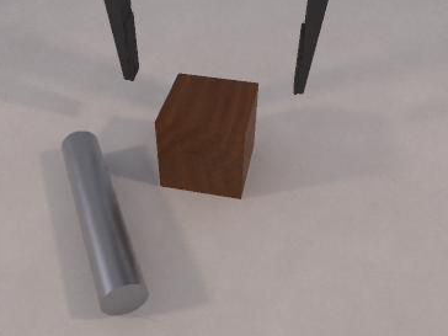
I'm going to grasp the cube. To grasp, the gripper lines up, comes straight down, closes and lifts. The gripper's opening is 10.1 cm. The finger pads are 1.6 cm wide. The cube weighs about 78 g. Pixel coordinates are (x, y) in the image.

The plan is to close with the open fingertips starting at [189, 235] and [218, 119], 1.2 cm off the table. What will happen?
It's held firmly, and lifts cleanly.
